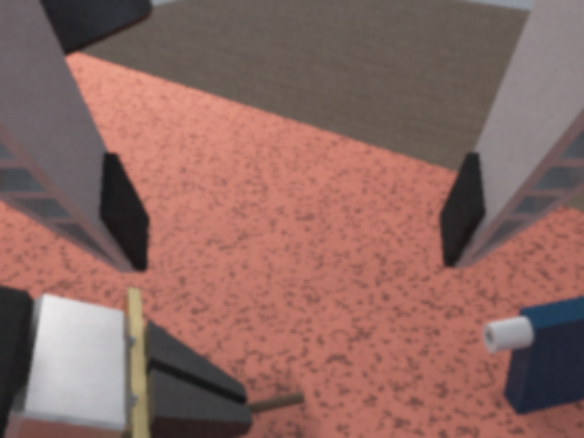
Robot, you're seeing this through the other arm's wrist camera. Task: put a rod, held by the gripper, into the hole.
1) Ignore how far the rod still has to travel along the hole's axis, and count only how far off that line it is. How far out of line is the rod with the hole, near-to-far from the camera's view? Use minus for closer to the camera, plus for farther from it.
+7.4 mm
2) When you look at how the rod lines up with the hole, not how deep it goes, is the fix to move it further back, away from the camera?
No
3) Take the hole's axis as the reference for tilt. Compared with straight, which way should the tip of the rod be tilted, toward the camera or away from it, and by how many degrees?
Away from the camera, 9.2°
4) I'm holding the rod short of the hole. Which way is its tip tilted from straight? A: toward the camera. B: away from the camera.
A
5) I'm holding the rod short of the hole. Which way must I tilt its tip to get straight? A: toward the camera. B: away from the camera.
B
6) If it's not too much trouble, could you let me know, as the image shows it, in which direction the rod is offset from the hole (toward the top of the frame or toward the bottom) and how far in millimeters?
Toward the bottom of the frame, 7.8 mm
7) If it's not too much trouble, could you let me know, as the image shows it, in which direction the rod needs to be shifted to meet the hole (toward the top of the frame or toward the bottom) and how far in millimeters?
Toward the top of the frame, 7.8 mm
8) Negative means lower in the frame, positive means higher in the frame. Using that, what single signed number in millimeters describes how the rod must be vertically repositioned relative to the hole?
+7.8 mm
